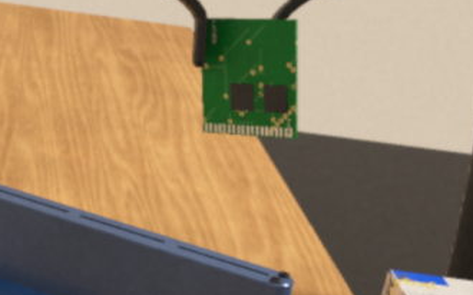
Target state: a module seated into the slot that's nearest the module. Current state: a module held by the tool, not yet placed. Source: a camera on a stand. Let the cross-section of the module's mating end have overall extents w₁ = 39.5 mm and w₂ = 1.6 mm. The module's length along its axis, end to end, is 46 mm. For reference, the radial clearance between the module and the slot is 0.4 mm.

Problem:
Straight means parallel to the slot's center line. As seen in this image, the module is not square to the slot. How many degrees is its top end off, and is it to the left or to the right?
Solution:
12 degrees, to the left
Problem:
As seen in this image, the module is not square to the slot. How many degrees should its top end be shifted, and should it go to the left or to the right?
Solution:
12 degrees, to the right
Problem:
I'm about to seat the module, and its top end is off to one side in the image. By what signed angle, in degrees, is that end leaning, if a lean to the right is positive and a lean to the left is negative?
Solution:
-12°
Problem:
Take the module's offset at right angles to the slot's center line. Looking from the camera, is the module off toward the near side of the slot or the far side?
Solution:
Far side
